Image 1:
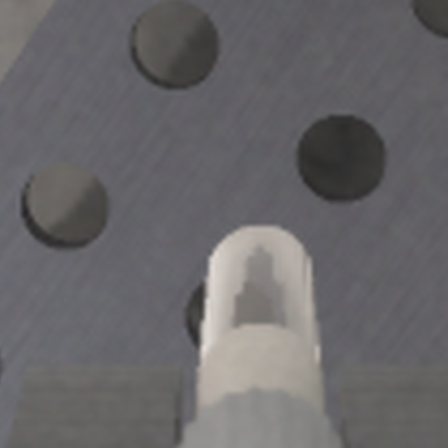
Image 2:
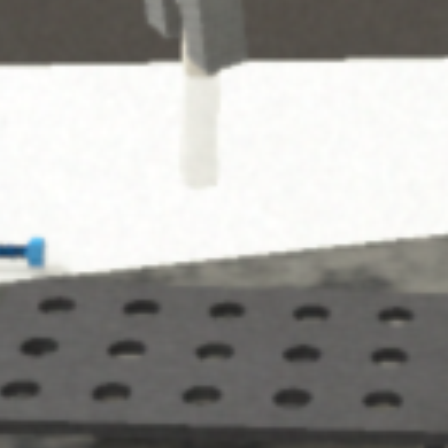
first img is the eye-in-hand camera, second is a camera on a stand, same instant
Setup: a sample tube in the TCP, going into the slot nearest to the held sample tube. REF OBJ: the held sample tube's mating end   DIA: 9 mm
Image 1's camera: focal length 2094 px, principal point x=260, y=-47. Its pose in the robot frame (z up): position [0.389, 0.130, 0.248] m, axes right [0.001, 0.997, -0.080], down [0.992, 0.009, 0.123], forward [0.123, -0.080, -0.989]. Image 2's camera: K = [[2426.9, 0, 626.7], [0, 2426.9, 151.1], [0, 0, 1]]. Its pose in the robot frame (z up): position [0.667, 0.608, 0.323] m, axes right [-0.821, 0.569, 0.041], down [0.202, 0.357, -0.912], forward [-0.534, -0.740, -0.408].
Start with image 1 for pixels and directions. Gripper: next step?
Tilt the sample tube's rear end 4.6° left, pivoting on its tip. Move the sample tube 5 mm right. Then slide it straight in.
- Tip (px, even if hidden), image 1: x=260, y=272
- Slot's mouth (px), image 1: x=341, y=158
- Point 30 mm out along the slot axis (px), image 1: x=328, y=229
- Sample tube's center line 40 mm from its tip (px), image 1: x=260, y=430
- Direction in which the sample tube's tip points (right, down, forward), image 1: [0.00, -0.11, 0.99]
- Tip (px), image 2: x=199, y=181
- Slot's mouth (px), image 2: x=214, y=352
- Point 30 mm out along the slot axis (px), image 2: x=211, y=243
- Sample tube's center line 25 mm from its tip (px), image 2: x=201, y=89
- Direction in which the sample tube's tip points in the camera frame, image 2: [-0.09, 0.88, 0.46]
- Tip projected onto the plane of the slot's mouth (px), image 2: x=205, y=343
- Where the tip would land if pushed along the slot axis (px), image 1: x=293, y=159
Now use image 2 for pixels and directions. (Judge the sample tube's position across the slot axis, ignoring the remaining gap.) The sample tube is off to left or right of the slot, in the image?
Left
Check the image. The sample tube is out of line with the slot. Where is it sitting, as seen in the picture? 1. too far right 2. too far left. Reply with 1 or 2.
2
